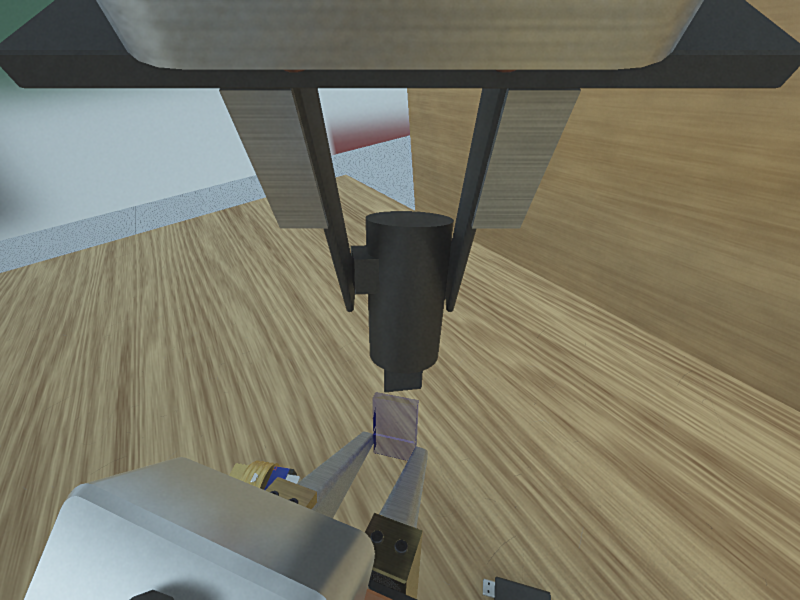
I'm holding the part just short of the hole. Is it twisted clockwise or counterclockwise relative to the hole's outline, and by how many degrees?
Counterclockwise, 26 degrees.
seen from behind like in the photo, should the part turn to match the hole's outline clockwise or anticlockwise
clockwise
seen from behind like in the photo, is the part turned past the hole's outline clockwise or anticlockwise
anticlockwise
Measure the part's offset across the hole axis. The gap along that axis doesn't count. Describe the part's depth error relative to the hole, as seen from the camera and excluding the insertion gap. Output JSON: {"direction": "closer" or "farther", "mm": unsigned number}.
{"direction": "farther", "mm": 1.2}
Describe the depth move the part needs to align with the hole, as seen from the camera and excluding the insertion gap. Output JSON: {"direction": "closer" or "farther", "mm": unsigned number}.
{"direction": "closer", "mm": 1.2}
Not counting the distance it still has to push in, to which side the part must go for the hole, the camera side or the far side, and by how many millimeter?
To the camera side, 1.2 mm.
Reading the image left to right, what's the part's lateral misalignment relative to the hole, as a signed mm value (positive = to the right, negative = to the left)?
+3.1 mm
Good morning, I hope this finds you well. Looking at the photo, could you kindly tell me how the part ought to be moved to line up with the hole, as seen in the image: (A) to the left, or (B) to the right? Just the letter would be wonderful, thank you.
A
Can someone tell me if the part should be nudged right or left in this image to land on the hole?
It should be nudged left.
